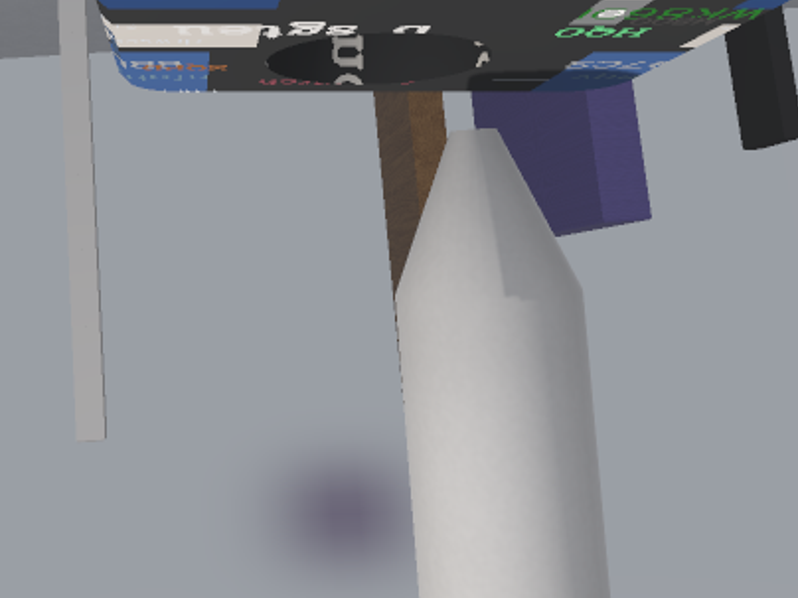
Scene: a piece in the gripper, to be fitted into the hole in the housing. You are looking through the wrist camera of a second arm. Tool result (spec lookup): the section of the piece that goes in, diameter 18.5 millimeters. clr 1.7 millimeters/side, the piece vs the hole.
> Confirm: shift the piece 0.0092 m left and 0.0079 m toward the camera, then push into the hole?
No. Tilt the piece's back end 2° left and 7° toward the camera, pivoting on its tip. Then make that move, and push it straight in.

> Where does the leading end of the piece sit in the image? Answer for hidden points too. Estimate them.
[472, 129]

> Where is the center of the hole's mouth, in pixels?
[376, 61]

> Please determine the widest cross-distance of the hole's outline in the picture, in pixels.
226 px

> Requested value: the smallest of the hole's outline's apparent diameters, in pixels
51 px

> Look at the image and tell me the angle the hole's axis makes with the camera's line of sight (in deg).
77°

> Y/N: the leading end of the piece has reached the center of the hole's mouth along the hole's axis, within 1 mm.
No

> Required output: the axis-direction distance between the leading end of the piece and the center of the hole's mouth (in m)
0.0059 m

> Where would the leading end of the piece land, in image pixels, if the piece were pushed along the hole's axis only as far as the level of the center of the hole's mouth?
[470, 73]

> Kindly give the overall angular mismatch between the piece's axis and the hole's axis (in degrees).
8°
